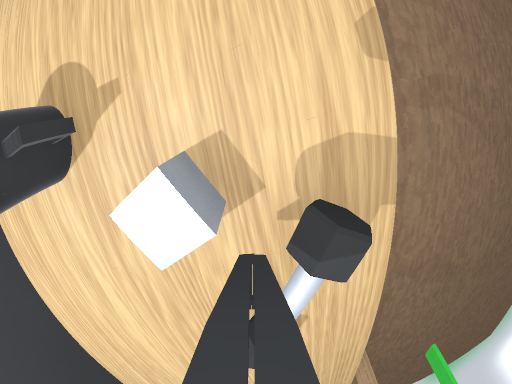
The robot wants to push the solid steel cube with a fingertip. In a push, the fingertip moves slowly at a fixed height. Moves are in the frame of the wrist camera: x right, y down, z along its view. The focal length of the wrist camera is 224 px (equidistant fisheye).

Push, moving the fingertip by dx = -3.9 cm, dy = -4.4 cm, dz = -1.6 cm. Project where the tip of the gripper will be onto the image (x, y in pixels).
(180, 185)

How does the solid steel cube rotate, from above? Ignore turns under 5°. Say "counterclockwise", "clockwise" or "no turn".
counterclockwise

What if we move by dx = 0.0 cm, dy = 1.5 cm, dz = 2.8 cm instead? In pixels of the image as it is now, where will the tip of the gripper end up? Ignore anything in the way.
(253, 265)
